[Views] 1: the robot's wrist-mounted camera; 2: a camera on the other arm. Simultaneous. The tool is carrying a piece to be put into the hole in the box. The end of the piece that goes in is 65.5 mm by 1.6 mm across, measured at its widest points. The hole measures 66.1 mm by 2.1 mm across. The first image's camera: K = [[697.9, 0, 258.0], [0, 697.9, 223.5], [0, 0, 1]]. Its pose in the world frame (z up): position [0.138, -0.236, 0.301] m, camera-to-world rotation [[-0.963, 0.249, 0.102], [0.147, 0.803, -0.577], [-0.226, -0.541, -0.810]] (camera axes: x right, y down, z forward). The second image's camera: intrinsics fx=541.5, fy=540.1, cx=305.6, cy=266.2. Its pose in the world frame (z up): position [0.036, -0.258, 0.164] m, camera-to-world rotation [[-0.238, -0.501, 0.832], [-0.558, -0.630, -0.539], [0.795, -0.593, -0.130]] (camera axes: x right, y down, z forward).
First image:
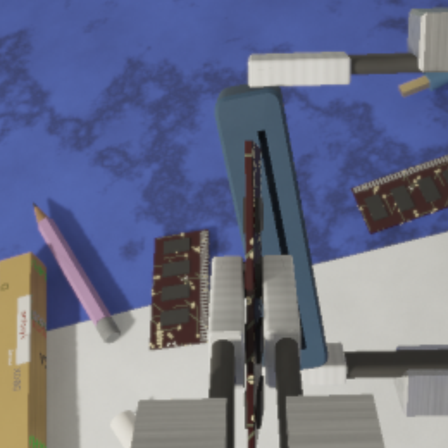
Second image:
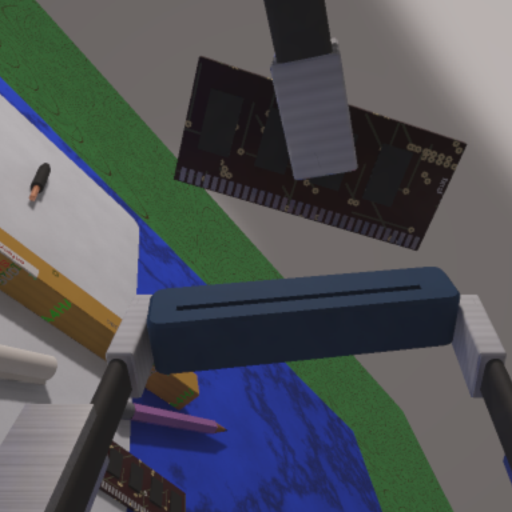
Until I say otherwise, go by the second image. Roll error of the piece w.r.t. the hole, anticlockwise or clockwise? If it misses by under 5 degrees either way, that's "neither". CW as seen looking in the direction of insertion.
Clockwise
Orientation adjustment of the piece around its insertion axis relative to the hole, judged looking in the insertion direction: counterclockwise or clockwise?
counterclockwise
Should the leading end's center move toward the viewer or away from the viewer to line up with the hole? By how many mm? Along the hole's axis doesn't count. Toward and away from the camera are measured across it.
Toward, 7 mm
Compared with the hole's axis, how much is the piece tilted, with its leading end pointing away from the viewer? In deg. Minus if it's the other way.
-2
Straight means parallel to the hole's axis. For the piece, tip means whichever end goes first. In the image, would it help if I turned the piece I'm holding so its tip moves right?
Yes
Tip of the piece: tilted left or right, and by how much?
Left by 18°
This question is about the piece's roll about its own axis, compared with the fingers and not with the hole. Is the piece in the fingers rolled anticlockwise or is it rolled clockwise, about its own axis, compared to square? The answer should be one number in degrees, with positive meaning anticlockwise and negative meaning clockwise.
-1
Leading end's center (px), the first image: [258, 281]
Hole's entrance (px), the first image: [283, 246]
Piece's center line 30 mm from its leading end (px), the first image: [250, 300]
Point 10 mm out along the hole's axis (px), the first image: [284, 260]
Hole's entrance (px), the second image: [302, 297]
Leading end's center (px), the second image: [299, 215]
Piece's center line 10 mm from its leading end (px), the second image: [311, 180]
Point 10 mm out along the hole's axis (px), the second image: [302, 265]
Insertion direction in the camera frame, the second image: [0.00, 0.86, 0.52]
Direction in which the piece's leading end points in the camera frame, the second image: [-0.30, 0.84, 0.46]
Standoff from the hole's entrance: 21 mm
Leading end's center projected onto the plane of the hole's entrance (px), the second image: [299, 283]
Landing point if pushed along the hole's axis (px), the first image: [259, 249]
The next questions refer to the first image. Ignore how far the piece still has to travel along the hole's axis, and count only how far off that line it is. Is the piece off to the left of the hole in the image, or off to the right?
It's off to the left.
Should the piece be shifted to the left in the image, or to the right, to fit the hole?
It should be shifted to the right.
